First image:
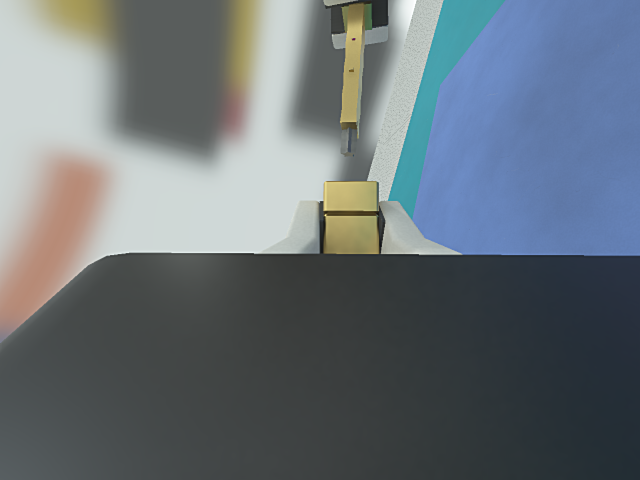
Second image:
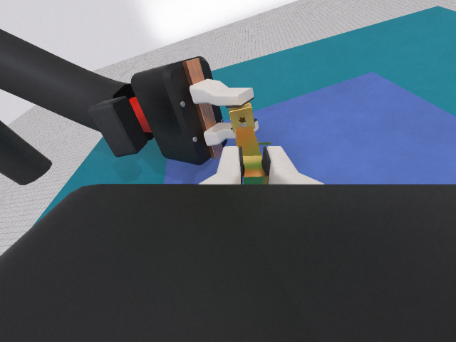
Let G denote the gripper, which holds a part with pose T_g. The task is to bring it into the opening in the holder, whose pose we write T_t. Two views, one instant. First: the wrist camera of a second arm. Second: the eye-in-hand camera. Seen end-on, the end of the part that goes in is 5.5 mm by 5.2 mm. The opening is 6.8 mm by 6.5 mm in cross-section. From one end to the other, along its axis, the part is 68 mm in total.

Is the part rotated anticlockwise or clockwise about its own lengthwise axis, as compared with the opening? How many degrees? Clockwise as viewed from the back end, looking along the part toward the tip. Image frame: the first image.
Can't tell exactly from this view: somewhere between 24° clockwise and 6° anticlockwise. A closer look or another angle would help.

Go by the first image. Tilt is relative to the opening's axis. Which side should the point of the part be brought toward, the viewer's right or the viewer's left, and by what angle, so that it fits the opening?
The viewer's right, 4°

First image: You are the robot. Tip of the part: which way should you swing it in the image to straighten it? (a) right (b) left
a

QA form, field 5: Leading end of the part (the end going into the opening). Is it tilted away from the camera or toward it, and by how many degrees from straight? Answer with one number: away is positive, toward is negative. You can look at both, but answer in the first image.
-2°

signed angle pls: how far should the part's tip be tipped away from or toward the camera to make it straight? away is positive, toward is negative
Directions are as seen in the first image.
+2°

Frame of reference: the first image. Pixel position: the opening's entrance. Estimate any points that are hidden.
[348, 187]

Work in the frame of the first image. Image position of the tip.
[348, 154]

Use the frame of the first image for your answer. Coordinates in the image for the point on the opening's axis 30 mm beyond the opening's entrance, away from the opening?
[348, 103]

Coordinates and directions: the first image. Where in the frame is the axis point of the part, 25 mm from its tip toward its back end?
[352, 86]

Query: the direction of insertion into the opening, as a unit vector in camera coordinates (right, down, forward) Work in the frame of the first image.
[-0.01, 1.00, -0.05]

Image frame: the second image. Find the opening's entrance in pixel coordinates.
[242, 120]

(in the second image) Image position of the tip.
[242, 125]

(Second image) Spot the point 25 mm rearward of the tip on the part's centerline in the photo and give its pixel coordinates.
[246, 141]

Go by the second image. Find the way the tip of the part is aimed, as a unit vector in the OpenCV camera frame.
[-0.02, -0.59, 0.81]

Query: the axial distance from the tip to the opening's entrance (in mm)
11.7 mm

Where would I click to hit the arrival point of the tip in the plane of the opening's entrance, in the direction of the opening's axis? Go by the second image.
[242, 120]

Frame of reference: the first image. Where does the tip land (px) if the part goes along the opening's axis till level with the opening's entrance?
[348, 187]
